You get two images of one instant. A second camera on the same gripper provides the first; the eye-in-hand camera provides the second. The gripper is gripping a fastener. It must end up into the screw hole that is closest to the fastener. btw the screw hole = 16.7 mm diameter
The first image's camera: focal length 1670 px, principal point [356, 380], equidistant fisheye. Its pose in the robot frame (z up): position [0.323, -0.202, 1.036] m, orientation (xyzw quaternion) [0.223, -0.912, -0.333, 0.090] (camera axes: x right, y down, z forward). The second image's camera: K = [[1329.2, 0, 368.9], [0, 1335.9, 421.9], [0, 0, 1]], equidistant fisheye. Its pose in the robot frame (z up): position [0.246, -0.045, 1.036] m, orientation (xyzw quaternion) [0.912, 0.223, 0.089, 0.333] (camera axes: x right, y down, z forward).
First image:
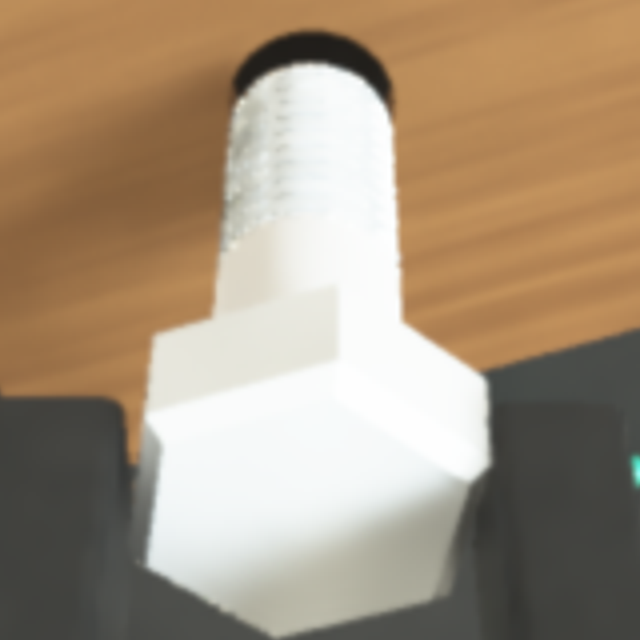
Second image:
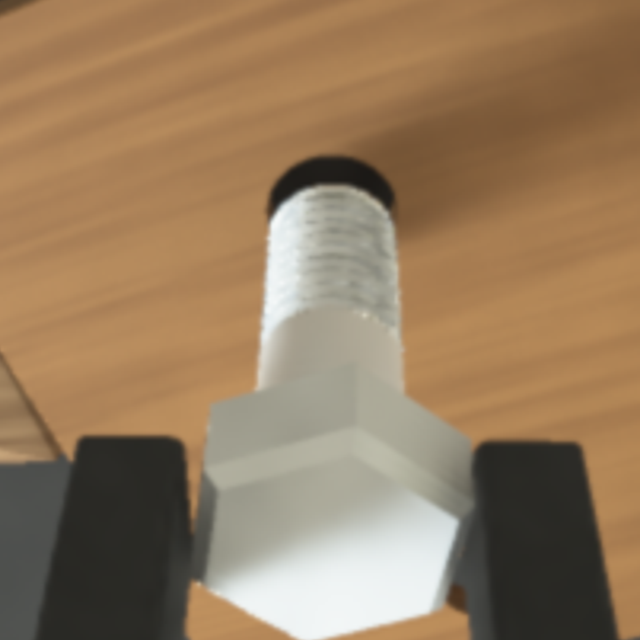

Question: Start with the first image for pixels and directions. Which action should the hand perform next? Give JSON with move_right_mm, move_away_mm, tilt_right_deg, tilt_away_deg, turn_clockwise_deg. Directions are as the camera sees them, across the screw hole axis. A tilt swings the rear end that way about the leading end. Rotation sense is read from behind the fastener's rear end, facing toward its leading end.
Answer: {"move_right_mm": 0.1, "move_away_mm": 0.2, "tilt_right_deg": 0, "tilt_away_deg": 0, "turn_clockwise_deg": 0}
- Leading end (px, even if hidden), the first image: [310, 130]
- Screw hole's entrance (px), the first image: [311, 102]
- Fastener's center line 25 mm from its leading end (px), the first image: [307, 285]
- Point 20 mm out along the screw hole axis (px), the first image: [310, 216]
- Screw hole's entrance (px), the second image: [332, 212]
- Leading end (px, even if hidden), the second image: [332, 237]
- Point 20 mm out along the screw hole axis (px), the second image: [330, 303]
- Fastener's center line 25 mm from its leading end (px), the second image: [330, 361]
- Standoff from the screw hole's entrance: 5.6 mm
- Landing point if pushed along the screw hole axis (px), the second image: [333, 213]
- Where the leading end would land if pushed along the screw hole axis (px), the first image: [310, 101]
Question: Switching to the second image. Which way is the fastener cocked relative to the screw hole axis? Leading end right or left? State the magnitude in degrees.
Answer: 0°
